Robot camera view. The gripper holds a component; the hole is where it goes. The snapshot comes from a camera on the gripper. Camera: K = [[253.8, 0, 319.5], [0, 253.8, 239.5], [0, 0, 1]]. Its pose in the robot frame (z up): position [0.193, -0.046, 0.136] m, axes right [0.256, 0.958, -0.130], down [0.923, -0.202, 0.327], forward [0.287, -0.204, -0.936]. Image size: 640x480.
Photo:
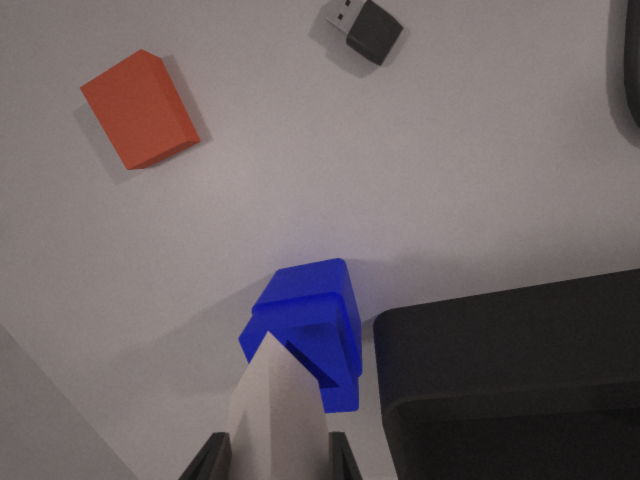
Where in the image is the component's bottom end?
[273, 371]
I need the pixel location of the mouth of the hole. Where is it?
[299, 373]
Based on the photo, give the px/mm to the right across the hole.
2.4
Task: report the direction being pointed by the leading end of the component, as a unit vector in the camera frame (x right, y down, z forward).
[-0.20, -0.39, 0.90]
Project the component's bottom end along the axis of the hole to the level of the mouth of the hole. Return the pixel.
[285, 338]
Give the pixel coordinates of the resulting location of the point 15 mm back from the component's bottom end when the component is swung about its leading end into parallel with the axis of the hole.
[256, 414]
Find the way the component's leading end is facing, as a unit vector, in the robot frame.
[-0.15, -0.29, -0.94]
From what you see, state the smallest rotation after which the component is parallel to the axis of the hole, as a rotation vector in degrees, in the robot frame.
[17, -9, 0]
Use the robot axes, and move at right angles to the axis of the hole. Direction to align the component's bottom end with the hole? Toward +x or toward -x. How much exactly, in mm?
+x, 18.4 mm
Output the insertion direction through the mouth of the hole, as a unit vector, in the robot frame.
[0.00, 0.00, -1.00]
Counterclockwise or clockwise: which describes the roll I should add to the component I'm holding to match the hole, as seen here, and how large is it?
Counterclockwise, 14°.
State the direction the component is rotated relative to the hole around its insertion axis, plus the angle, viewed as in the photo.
clockwise, 14°
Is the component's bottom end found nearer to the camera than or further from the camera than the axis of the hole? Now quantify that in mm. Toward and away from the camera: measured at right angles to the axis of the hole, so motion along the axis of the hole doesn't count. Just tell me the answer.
Nearer, 15.6 mm
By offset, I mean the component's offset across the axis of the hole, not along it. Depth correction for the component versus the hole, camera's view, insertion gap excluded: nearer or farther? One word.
farther
